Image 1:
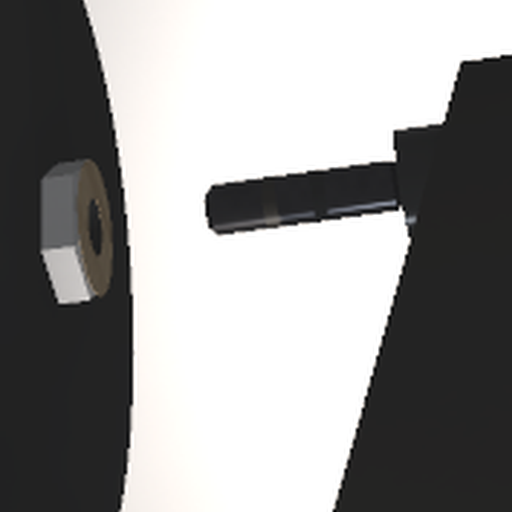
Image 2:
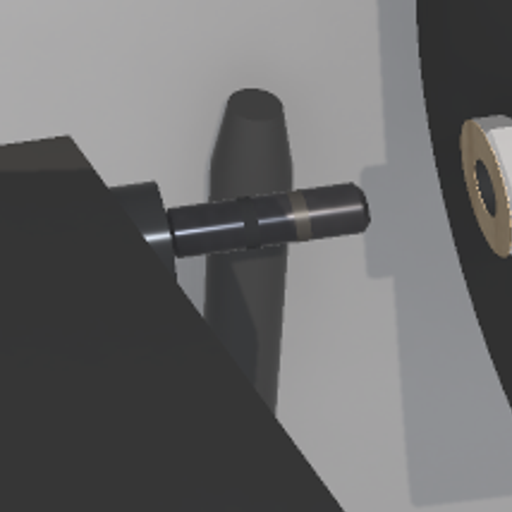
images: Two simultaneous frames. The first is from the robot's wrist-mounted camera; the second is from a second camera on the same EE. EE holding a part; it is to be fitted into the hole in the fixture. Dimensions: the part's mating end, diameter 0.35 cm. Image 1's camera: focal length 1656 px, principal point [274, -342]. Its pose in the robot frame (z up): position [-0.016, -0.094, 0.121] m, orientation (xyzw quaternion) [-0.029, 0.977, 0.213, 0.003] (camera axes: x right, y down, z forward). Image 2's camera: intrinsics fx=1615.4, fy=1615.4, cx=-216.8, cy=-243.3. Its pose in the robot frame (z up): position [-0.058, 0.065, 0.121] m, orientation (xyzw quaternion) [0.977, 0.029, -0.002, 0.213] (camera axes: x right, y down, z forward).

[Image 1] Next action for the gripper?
It's lined up and straight, so slide it straight in.
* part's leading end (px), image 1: [208, 211]
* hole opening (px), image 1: [94, 227]
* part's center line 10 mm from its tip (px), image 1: [346, 192]
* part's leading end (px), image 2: [364, 206]
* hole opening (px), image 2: [486, 187]
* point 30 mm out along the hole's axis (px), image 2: [58, 247]
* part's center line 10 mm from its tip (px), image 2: [222, 226]
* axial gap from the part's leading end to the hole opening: 8 mm
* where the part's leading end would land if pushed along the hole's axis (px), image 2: [486, 189]
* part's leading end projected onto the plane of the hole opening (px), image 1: [94, 226]
